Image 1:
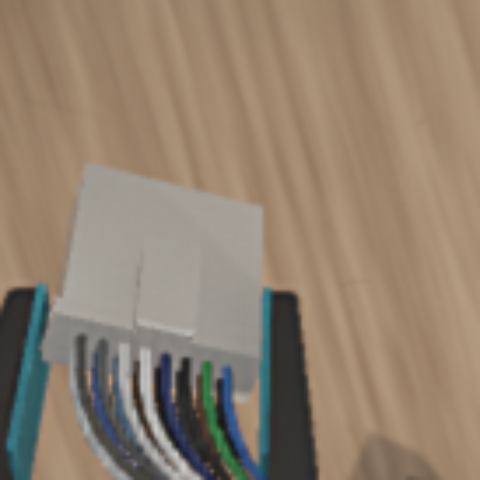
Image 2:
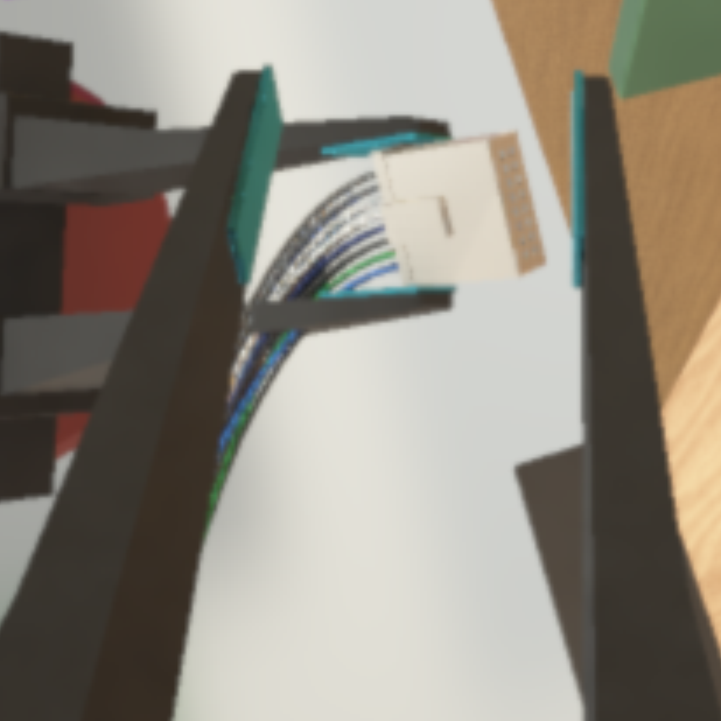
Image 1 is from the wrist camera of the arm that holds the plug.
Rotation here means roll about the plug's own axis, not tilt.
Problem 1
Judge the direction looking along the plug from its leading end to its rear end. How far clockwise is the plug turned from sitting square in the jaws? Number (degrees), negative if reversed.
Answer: -18
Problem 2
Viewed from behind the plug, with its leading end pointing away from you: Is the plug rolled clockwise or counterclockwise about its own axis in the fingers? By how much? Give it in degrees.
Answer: 18 deg clockwise
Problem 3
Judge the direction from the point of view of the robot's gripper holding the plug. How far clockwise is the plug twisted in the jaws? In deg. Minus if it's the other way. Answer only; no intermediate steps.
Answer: 18
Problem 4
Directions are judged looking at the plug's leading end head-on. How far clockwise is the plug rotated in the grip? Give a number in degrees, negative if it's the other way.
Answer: -18
